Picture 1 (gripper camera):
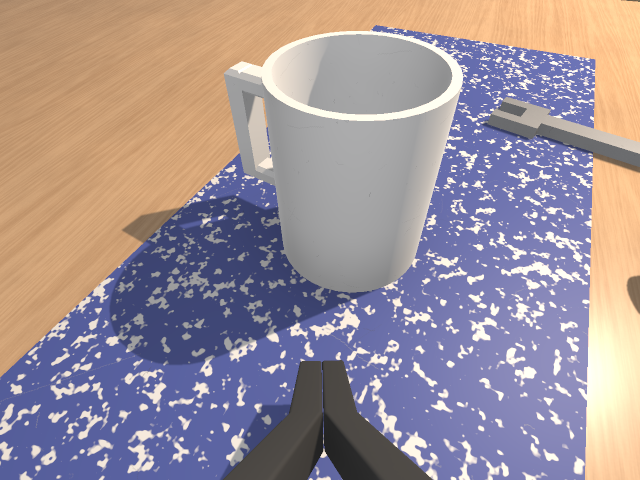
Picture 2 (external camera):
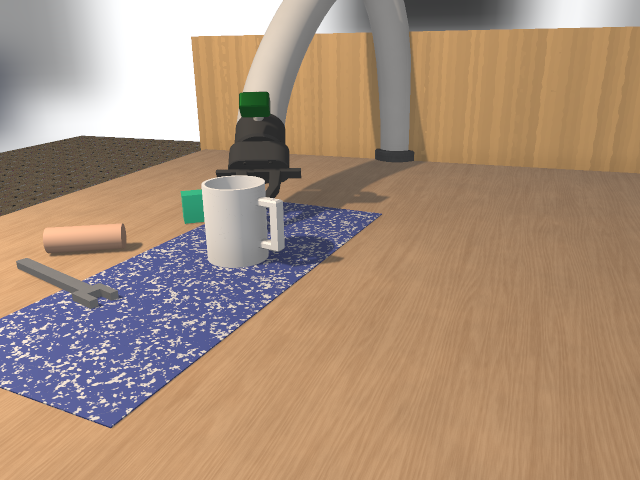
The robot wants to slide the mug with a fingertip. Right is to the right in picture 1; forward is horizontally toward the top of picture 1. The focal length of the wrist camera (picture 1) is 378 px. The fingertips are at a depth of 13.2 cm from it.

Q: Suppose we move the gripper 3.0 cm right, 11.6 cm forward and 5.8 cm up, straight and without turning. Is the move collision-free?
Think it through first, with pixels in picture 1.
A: Path of the gripper's tip: (322, 378) to (387, 64)
Height above the table: 1.4 cm to 7.2 cm
After 4.8 cm, a finger hits the mug at (354, 231).
Answer: No.

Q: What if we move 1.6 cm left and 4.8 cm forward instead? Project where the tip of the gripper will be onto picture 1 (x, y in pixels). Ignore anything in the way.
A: (285, 268)

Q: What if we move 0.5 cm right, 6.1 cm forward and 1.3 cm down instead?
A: (332, 263)

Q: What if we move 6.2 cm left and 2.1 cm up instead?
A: (120, 352)
